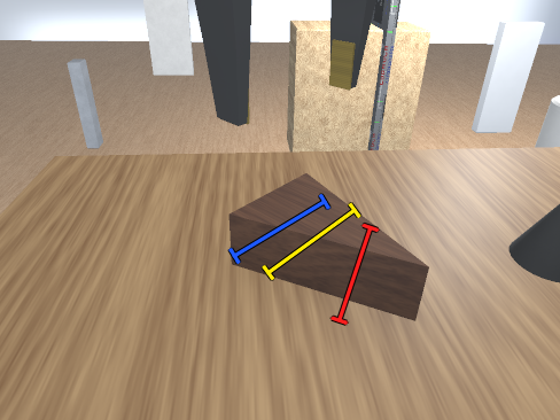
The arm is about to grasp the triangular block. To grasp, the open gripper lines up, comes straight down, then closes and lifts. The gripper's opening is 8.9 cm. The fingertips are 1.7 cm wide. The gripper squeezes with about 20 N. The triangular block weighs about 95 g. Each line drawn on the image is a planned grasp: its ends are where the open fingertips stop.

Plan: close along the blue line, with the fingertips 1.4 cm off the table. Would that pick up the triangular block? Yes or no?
Yes
